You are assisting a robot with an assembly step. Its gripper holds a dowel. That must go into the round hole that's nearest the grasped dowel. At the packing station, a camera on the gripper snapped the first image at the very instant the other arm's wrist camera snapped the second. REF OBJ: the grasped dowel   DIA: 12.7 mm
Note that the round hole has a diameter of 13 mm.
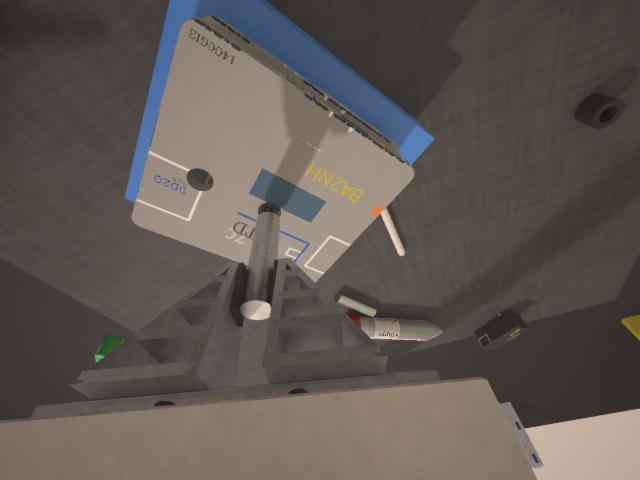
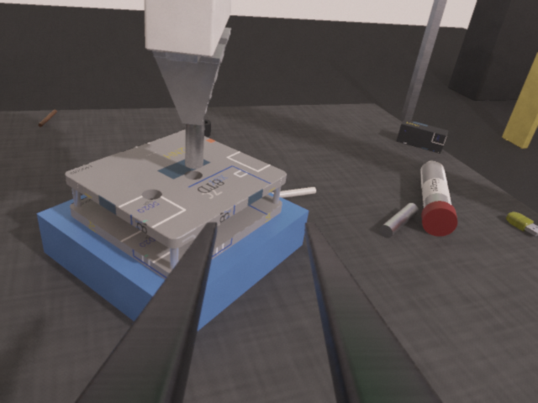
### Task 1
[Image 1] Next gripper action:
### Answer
It's lined up and straight, so guide it straight in.
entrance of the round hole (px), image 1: (269, 211)
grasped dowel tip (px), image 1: (268, 221)
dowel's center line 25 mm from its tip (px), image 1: (264, 253)
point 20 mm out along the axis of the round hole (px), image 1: (266, 234)
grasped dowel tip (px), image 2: (194, 164)
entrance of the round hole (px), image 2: (193, 175)
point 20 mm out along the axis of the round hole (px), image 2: (194, 150)
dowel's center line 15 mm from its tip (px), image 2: (194, 145)
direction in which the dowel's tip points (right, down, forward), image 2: [-0.11, 0.84, 0.52]
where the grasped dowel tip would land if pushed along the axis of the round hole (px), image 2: (193, 175)
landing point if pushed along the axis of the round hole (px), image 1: (269, 212)
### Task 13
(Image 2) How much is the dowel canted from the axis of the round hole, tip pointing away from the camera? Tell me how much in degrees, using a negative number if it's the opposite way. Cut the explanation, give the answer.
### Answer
0
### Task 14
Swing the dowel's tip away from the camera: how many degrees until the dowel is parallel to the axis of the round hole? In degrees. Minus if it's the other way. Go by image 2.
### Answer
0
